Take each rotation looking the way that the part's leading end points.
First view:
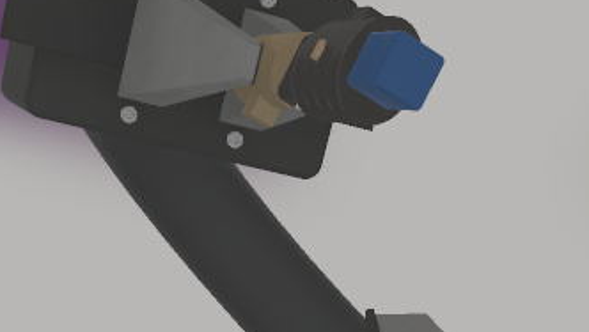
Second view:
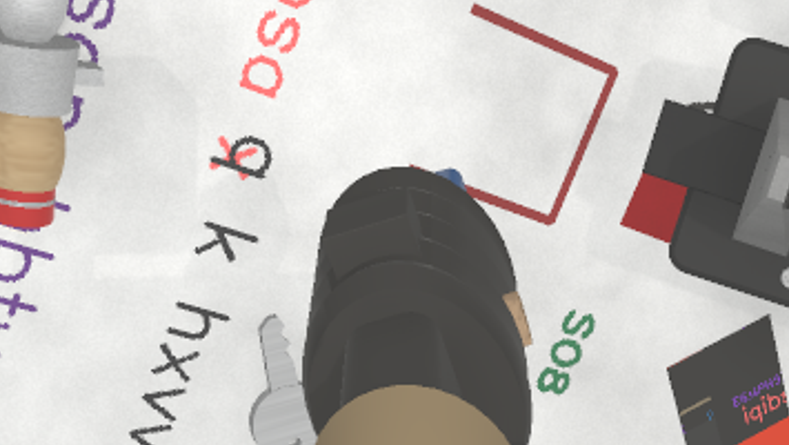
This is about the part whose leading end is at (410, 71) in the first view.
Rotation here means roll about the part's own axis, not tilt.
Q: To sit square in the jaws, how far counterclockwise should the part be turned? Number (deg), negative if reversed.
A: -16

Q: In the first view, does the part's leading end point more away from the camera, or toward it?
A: toward
